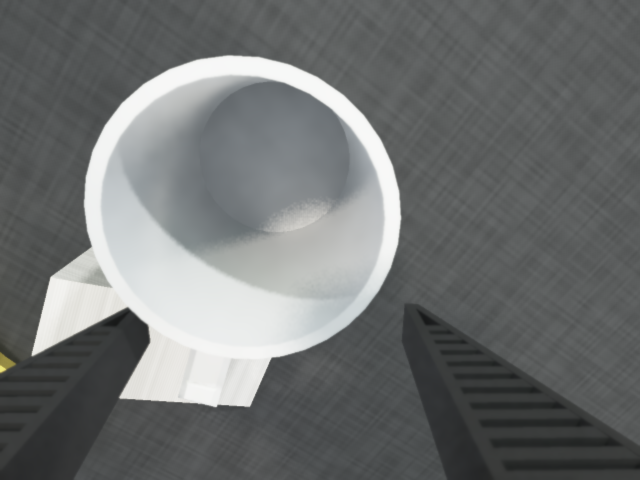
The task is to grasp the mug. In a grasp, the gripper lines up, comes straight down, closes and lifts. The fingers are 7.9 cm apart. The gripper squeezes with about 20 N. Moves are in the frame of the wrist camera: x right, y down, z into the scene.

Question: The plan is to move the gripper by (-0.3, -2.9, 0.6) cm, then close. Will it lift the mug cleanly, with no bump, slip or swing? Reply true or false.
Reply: true

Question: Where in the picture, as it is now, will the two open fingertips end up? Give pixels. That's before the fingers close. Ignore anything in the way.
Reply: (145, 228) and (388, 229)

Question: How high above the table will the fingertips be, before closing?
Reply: 6.2 cm
